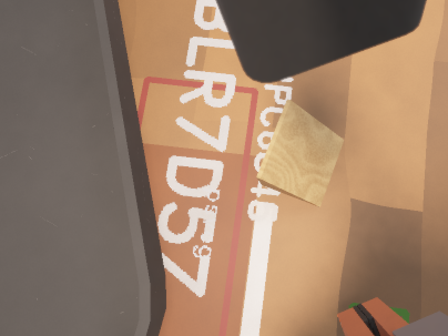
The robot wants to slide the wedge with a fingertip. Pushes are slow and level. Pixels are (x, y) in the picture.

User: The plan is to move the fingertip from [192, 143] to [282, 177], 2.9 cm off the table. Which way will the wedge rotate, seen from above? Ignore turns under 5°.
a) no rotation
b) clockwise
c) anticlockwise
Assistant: c
